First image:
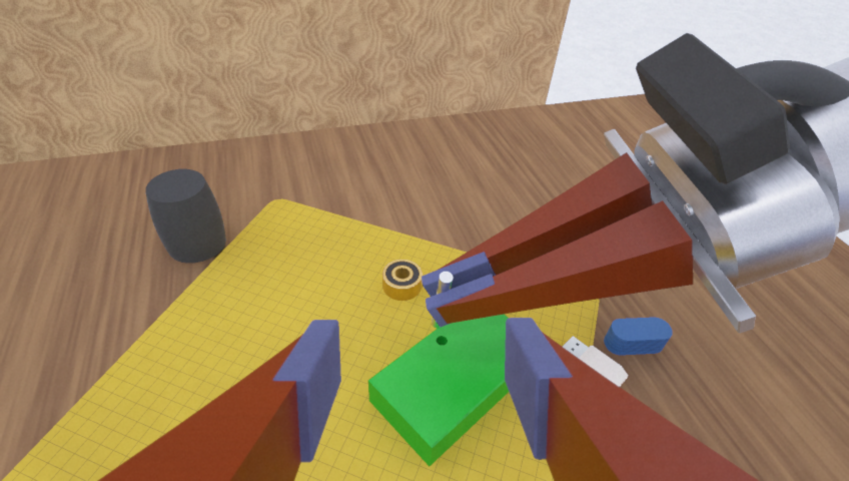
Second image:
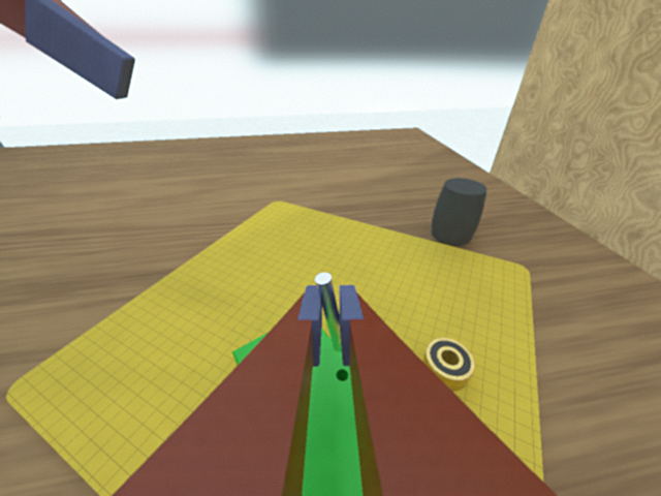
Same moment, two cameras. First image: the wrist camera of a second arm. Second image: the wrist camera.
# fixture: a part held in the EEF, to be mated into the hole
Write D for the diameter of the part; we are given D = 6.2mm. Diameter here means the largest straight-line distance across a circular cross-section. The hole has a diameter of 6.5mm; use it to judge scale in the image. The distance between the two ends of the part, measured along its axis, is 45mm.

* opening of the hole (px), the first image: (441, 340)
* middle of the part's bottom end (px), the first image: (437, 323)
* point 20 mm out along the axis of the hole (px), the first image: (444, 318)
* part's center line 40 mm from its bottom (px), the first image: (445, 283)
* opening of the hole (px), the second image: (342, 374)
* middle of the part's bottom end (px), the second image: (339, 346)
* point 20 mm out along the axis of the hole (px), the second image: (343, 352)
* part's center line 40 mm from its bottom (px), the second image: (325, 287)
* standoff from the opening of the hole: 19 mm
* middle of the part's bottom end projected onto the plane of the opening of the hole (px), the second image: (338, 367)
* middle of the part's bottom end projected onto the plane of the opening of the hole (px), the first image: (434, 343)
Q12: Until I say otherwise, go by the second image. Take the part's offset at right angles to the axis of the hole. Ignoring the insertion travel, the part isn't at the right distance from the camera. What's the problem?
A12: It's too far from the camera.
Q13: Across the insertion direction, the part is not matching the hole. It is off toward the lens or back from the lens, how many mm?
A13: Back from the lens, 4 mm.
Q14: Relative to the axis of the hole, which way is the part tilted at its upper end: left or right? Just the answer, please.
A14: left
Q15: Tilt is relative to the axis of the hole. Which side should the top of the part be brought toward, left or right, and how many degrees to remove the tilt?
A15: Right, 9°
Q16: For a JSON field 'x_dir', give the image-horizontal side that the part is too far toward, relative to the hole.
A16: left
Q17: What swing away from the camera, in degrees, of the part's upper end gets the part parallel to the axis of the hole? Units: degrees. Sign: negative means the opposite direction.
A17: 1
